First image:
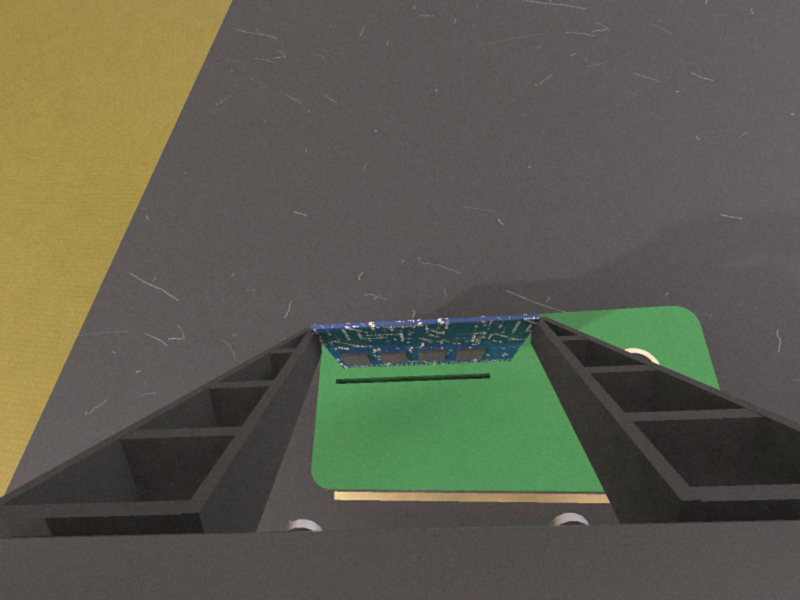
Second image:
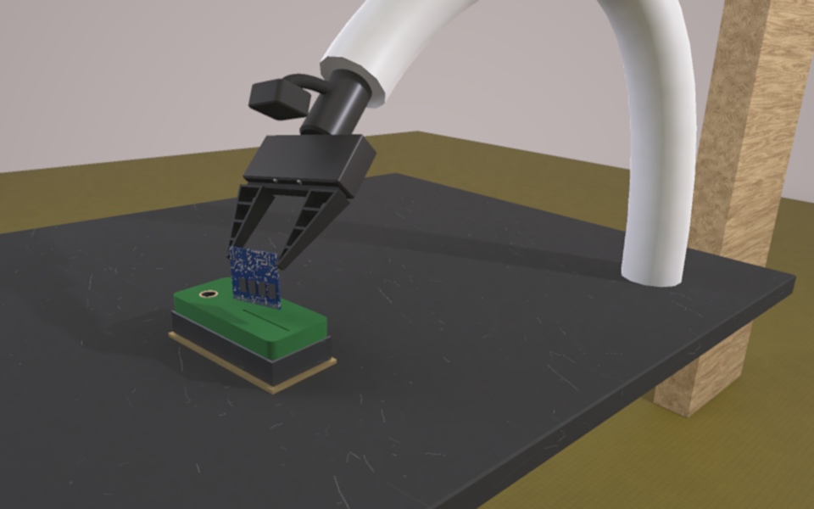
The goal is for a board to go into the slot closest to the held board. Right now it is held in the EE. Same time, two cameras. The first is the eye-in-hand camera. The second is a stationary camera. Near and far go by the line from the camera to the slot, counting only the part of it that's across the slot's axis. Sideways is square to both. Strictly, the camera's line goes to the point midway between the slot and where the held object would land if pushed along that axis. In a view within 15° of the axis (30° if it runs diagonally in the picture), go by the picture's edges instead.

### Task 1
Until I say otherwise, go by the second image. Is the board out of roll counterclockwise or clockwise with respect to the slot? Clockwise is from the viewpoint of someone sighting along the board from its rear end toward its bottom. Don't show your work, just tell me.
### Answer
counterclockwise

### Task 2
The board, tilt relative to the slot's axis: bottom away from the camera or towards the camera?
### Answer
towards

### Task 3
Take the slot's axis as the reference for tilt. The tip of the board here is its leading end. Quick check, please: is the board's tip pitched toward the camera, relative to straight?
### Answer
Yes

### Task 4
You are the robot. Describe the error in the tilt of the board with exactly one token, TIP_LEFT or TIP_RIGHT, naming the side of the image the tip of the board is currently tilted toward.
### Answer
TIP_RIGHT

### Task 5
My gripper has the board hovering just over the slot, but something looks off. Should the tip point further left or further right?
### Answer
Further left.

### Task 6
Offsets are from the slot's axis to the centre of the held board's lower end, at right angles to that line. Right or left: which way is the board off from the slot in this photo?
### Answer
It's off to the left.

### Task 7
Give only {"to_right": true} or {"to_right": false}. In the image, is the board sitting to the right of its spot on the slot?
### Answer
{"to_right": false}

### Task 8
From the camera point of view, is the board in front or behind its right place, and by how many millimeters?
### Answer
Behind, 5.5 mm

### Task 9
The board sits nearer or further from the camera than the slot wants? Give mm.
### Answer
Further, 5.5 mm.
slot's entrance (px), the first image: (410, 378)
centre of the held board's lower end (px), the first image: (425, 363)
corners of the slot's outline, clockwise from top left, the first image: (337, 379), (488, 373), (488, 378), (336, 384)
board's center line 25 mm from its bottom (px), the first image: (425, 346)
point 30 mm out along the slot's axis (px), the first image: (397, 358)
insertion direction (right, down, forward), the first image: [0.19, 0.41, 0.89]
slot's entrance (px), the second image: (265, 319)
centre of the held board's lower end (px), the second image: (256, 304)
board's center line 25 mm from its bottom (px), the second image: (254, 278)
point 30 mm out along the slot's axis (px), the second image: (263, 290)
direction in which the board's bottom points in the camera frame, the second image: [0.03, 0.98, 0.21]
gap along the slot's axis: 14.2 mm
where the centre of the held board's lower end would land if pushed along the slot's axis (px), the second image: (257, 317)
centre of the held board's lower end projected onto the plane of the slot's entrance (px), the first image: (430, 372)

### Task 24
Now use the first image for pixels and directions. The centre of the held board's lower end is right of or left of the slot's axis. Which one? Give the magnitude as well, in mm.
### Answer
8.9 mm right

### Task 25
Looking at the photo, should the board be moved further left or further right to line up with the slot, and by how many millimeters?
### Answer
Further left, 8.9 mm
